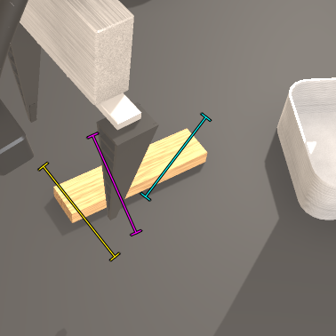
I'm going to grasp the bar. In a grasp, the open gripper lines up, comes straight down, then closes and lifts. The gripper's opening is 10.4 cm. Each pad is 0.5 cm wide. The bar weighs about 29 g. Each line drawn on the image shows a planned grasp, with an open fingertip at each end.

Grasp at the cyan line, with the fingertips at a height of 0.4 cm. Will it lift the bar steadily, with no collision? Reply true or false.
false
